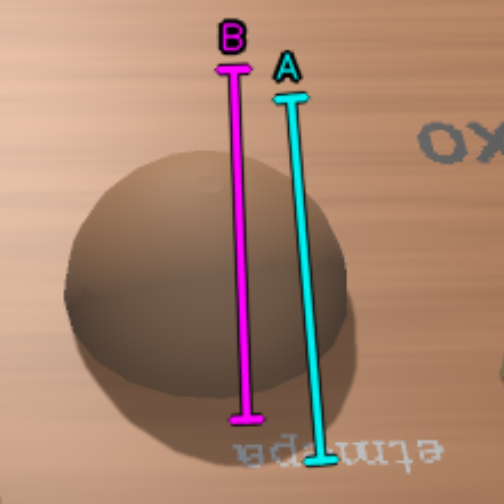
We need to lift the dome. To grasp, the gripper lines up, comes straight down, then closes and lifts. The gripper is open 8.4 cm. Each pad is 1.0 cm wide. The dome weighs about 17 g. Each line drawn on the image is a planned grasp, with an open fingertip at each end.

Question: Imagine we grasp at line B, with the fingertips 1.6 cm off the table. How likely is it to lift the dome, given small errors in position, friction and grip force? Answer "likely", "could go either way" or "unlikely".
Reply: unlikely
